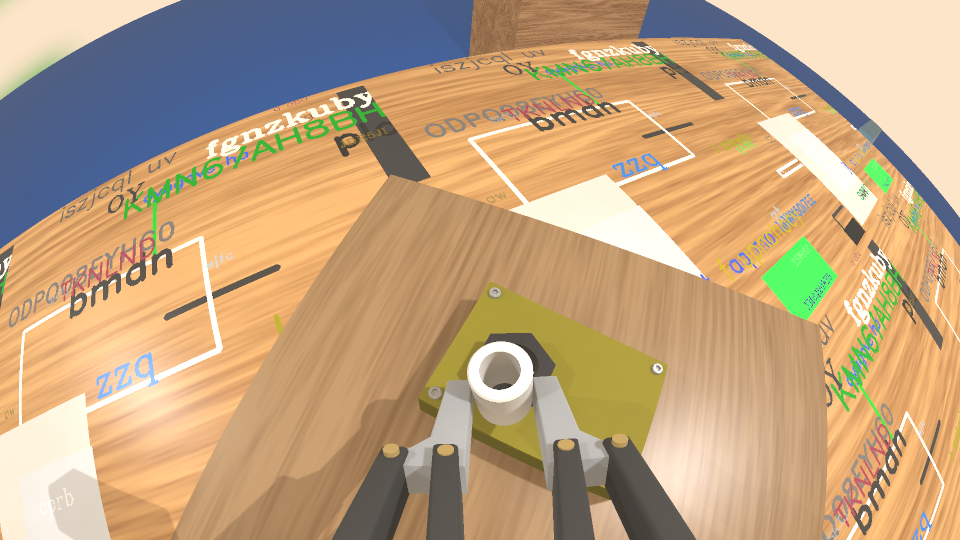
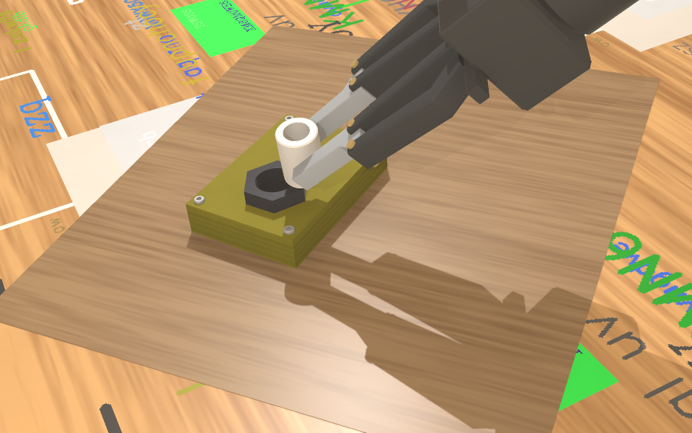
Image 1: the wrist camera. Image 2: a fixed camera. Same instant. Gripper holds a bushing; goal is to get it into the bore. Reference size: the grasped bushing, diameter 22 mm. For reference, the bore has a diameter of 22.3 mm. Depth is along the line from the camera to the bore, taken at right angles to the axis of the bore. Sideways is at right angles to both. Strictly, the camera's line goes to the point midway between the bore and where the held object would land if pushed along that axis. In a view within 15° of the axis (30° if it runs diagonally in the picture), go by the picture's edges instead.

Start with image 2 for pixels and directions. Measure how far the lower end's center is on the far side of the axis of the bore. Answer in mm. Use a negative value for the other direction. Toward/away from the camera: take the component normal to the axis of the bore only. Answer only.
-9.0

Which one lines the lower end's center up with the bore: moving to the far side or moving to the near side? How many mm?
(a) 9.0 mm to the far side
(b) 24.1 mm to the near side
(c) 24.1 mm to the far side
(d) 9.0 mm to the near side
a

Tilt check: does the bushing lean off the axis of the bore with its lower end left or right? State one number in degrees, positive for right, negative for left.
3

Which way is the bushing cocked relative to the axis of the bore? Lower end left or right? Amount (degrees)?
3 degrees right

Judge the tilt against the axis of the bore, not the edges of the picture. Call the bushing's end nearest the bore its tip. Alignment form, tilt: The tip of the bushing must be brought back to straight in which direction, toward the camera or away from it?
The tip must be brought back 10° toward the camera.
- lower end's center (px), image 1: [504, 399]
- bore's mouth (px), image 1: [514, 366]
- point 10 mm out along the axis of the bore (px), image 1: [518, 357]
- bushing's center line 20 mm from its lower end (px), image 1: [501, 381]
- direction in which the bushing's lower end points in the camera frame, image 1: [0.10, 0.59, 0.80]
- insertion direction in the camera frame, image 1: [-0.08, 0.57, 0.82]
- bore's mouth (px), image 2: [274, 179]
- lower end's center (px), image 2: [304, 173]
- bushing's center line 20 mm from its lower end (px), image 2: [299, 146]
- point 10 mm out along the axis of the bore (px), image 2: [272, 164]
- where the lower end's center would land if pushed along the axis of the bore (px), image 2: [305, 185]
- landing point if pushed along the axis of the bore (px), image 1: [501, 405]
